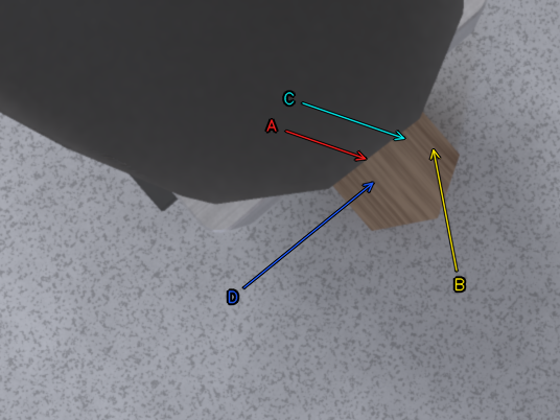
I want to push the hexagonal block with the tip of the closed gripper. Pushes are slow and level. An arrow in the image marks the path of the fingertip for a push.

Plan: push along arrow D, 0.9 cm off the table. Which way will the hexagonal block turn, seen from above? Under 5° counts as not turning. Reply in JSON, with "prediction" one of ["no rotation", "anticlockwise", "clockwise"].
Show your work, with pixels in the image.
The push goes from [243, 287] to [372, 183].
In the image, it goes mostly right.
The center of mass is at [393, 167].
The push's line passes through the center of mass.
Pushing right, through the center of mass, slides it with almost no turn.
Answer: {"prediction": "no rotation"}
